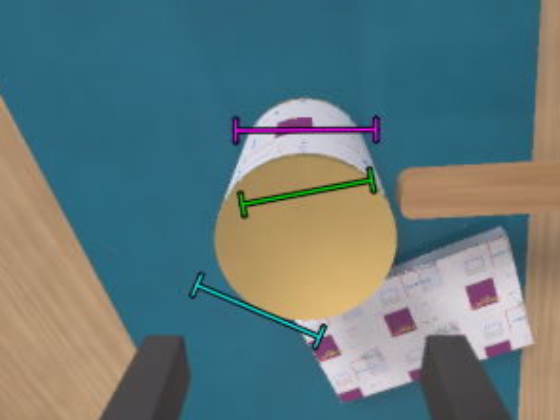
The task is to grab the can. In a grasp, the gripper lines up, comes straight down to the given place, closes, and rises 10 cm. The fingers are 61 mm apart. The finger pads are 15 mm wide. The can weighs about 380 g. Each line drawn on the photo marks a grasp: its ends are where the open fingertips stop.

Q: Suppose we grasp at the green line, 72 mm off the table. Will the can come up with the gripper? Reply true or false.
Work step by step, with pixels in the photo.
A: Open fingertips: (242, 204) and (371, 180)
Way in: a finger hits the can at (384, 228).
Answer: false
